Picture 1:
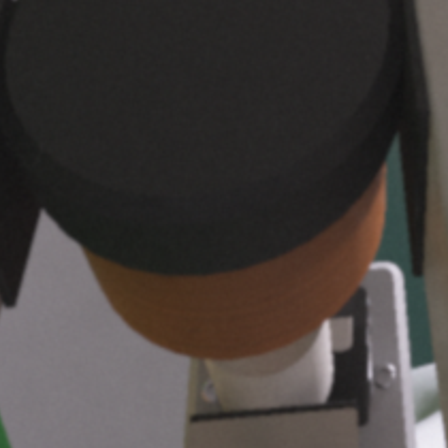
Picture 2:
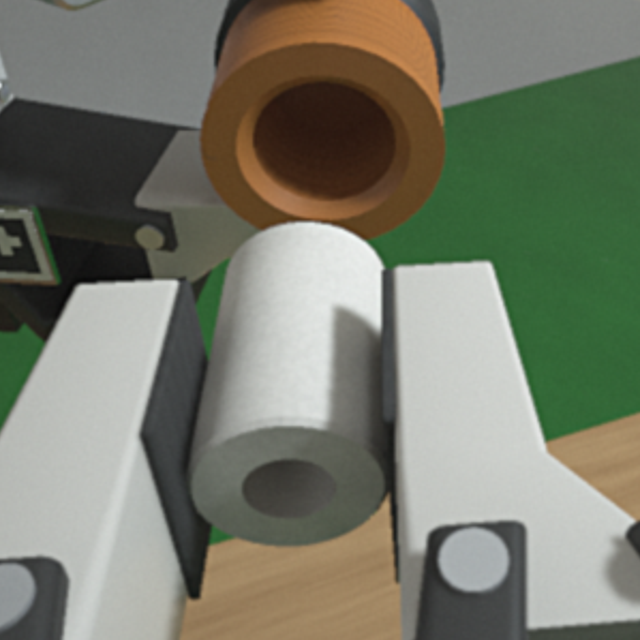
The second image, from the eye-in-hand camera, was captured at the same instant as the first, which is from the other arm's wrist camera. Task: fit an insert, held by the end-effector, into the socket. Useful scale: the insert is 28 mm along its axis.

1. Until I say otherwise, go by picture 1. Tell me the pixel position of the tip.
(260,306)
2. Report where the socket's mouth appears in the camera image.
(239,204)
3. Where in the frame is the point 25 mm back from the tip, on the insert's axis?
(273,368)
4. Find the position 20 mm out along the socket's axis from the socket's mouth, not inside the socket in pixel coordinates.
(254,275)
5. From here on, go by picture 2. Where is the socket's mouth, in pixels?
(324,151)
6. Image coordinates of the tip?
(306,285)
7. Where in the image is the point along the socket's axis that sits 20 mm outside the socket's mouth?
(317,240)
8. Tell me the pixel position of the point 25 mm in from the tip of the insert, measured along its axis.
(291,464)
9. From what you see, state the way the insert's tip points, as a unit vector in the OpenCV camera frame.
[-0.09, -0.56, 0.83]
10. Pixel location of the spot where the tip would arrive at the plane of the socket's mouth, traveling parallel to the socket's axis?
(319,150)
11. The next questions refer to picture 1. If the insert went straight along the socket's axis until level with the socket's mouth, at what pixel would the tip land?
(240,210)
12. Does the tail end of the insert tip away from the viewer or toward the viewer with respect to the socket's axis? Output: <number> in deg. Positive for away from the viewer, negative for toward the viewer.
0
